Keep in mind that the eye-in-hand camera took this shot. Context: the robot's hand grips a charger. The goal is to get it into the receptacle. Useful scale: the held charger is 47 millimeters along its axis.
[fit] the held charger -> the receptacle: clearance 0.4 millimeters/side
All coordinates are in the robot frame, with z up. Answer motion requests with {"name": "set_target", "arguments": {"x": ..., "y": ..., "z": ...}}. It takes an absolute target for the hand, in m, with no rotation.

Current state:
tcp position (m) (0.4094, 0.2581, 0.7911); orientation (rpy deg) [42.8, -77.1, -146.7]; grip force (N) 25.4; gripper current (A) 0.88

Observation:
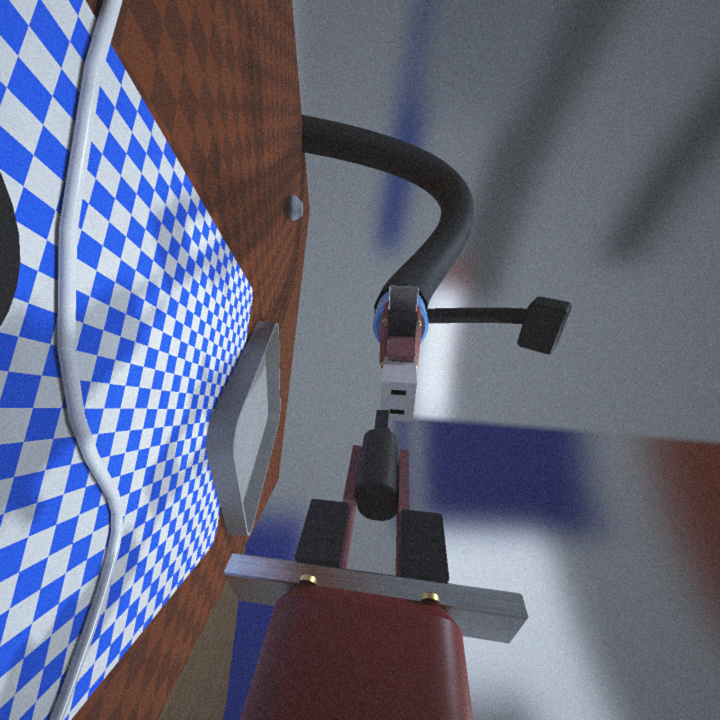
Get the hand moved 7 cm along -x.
{"name": "set_target", "arguments": {"x": 0.3394, "y": 0.2581, "z": 0.7911}}
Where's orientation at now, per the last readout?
[42.8, -77.1, -146.7]
